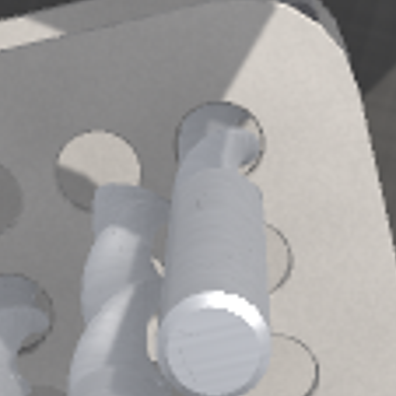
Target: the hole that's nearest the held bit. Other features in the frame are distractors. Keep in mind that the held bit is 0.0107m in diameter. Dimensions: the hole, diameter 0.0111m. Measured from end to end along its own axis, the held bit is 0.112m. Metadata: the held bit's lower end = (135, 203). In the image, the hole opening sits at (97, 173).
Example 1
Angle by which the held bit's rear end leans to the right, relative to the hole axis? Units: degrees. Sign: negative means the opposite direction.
1

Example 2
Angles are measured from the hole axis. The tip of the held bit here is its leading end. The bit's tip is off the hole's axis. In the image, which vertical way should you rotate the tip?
Down

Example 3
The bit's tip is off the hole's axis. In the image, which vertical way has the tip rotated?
Up

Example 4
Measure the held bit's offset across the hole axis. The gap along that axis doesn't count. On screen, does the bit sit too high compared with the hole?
No

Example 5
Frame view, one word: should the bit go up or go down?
up

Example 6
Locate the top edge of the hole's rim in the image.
(98, 132)

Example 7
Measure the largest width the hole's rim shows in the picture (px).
84 px

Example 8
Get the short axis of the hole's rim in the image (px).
81 px

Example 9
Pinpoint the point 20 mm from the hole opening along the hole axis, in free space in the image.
(87, 212)

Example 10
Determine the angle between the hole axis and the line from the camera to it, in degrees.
14 degrees

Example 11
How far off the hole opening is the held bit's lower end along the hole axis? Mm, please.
Can't tell exactly when looking along the axis: about 0 to 27 mm. A look from the side would settle it.

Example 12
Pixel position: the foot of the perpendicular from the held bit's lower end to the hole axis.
(93, 191)

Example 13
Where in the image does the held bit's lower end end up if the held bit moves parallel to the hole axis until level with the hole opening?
(138, 185)

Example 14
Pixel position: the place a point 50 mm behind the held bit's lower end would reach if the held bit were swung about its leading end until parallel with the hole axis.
(113, 325)
